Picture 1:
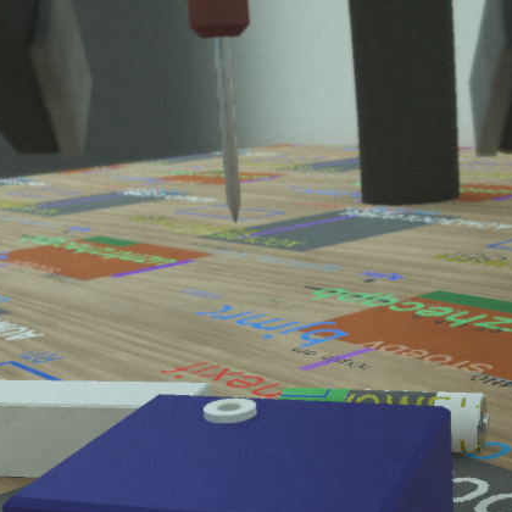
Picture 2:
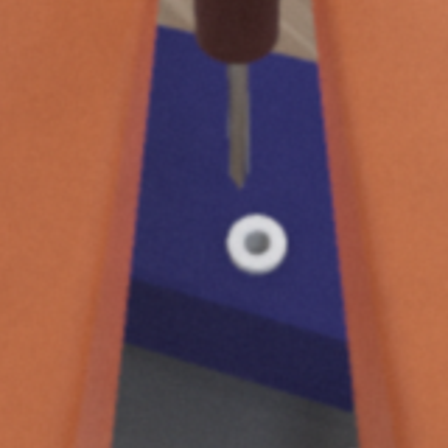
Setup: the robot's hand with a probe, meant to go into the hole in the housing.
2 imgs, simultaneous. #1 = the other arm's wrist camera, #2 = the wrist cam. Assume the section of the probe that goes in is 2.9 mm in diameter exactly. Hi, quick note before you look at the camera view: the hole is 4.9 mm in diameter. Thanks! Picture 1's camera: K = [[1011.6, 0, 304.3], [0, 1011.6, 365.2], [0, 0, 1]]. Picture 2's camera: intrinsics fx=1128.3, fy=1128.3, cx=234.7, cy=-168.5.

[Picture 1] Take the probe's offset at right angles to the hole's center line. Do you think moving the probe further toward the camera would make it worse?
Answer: No
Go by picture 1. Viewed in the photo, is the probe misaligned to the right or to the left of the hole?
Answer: Right
